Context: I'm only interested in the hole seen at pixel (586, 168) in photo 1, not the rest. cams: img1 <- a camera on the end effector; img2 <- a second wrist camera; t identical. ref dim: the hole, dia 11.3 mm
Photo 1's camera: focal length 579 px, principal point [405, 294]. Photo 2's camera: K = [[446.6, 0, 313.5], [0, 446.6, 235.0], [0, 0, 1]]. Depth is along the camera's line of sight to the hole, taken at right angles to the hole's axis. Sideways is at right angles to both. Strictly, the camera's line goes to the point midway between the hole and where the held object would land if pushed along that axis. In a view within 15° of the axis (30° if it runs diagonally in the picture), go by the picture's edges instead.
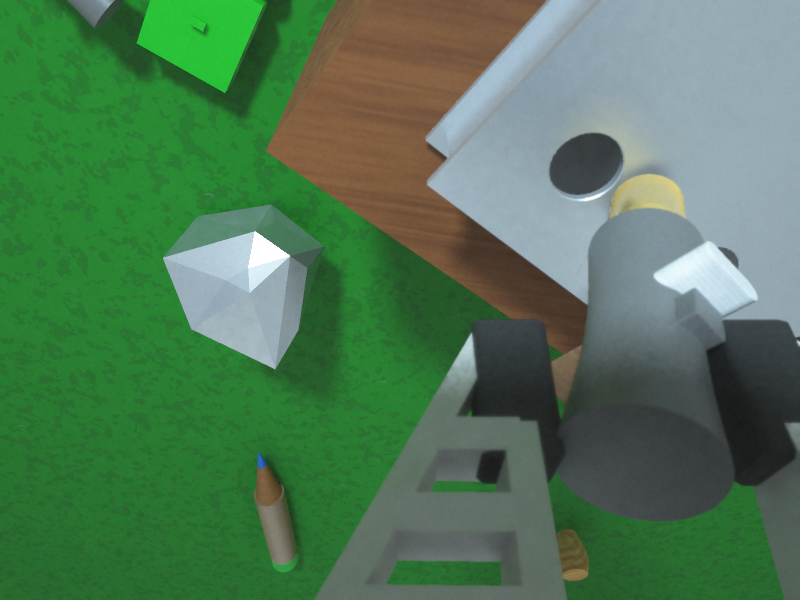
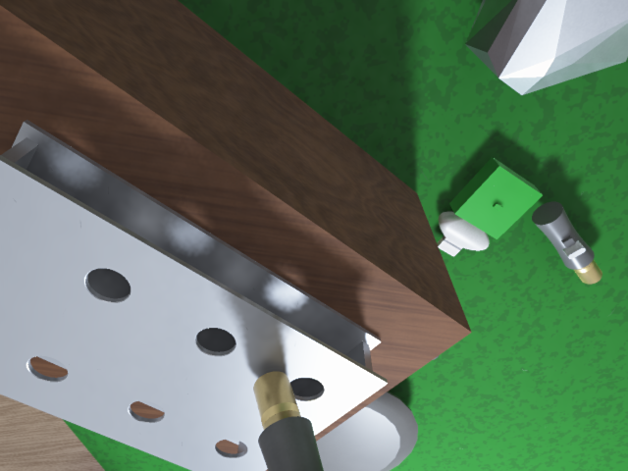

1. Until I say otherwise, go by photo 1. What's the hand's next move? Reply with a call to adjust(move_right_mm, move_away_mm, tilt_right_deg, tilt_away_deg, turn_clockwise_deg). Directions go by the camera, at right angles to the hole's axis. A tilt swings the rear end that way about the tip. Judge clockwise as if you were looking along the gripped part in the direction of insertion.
adjust(-5.1, -10.4, 13, 14, 0)
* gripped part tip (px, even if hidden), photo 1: [646, 204]
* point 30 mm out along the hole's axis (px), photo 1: [645, 288]
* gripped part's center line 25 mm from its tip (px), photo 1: [643, 291]
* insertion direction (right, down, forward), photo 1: [0.01, -0.63, 0.77]
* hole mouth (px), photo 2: [305, 389]
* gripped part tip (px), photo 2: [270, 382]
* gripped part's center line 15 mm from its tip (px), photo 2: [284, 428]
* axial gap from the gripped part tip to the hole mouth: 1.8 mm
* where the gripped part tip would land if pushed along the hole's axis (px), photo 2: [271, 377]
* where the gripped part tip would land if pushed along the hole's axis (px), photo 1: [643, 198]
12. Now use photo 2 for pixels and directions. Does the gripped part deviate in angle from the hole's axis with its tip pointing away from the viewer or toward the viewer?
toward
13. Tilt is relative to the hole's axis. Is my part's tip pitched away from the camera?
No.
